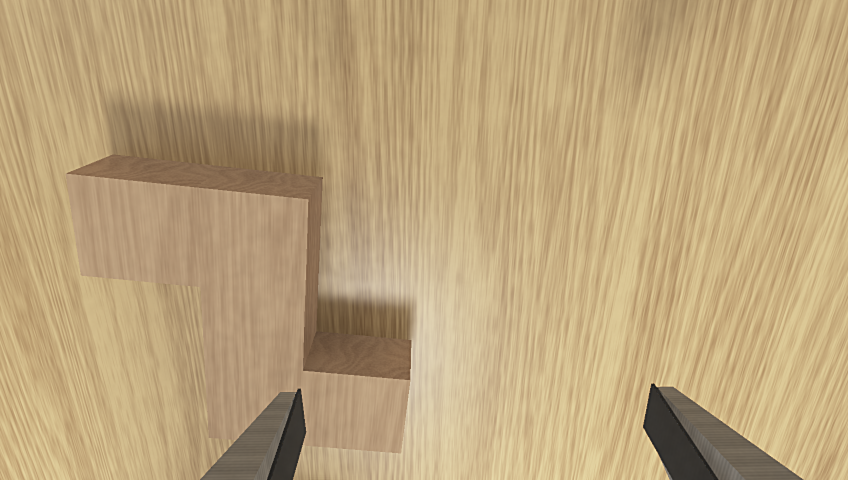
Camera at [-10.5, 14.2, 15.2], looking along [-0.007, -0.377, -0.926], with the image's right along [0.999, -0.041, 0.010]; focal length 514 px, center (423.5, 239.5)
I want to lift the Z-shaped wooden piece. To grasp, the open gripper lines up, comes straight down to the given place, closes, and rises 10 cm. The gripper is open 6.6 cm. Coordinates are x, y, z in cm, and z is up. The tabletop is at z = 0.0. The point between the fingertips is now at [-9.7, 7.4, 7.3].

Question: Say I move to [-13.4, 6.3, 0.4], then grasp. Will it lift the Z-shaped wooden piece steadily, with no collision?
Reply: No.

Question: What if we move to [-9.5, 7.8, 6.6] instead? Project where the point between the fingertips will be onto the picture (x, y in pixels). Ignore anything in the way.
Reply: [479, 366]

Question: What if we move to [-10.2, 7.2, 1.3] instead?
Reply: [439, 279]

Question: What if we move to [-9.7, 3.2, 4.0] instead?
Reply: [464, 449]
